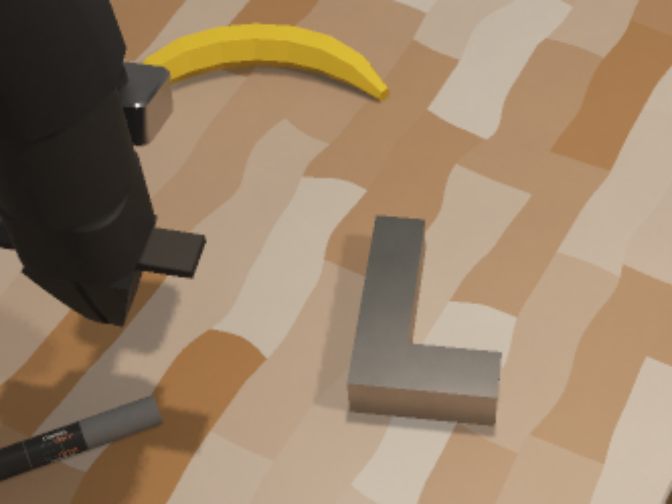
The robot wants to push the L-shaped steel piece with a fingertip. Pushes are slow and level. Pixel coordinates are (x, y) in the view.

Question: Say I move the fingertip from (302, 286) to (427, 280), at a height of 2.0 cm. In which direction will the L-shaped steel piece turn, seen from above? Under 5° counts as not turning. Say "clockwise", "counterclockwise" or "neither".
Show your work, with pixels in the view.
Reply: In the view, it goes mostly right.
The center of mass is at (407, 334). Projected to the push's height, it's at (407, 329).
The push's line passes above the center of mass.
Pushing right, above the center of mass, turns it clockwise.
Answer: clockwise
